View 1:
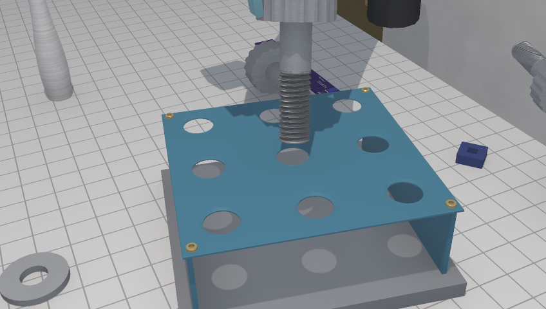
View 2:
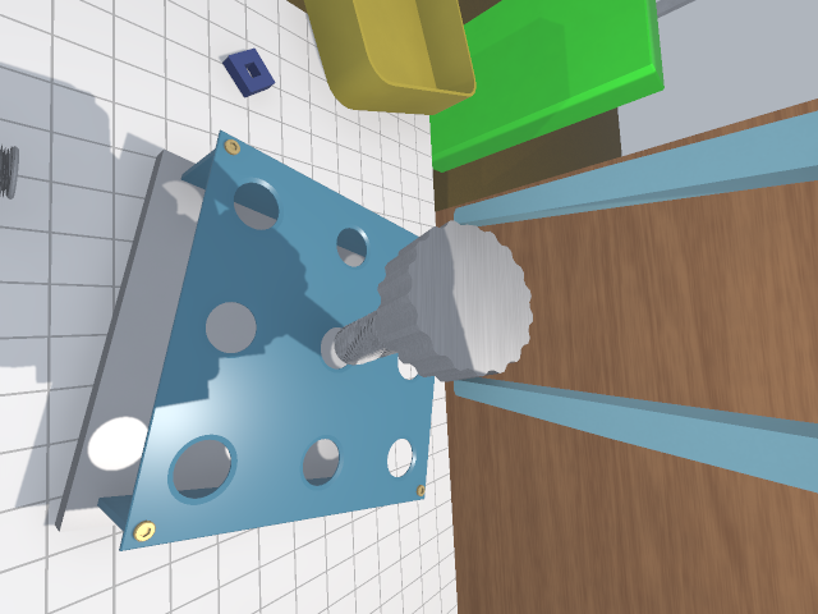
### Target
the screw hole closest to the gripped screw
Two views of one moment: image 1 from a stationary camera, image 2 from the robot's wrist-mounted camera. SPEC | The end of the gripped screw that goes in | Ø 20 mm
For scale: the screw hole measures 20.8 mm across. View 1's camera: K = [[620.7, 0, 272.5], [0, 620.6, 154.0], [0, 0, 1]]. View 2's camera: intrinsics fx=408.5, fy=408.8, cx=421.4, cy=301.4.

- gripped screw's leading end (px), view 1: [294, 140]
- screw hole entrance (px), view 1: [292, 154]
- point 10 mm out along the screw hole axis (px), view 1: [292, 141]
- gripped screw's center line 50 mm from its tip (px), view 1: [295, 60]
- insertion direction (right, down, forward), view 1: [0.03, 0.83, 0.55]
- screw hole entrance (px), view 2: [339, 348]
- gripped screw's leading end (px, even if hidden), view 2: [352, 345]
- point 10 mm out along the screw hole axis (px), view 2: [351, 347]
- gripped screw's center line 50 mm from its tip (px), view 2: [404, 324]
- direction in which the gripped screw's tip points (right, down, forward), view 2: [-0.54, 0.25, 0.81]
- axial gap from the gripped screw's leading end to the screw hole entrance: 1.05 cm
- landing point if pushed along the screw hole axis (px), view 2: [338, 345]
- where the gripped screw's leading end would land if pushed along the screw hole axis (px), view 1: [294, 154]
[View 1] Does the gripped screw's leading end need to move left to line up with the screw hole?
yes
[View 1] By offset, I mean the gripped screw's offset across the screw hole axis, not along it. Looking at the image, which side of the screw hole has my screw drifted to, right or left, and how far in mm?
Right, 1.1 mm
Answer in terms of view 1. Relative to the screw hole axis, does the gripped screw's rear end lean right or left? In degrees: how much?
right, 1 degree
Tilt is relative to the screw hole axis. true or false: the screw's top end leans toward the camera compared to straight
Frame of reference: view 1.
false
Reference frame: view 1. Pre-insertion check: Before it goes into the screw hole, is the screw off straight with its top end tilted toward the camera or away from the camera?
Its top end is tilted 18° away from the camera.
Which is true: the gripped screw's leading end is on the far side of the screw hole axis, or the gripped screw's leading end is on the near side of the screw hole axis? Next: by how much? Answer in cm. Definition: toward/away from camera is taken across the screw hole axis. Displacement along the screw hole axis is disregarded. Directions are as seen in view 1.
far side, 0.06 cm
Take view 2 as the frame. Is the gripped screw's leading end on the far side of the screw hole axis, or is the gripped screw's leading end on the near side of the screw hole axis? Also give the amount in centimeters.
near side, 0.01 cm
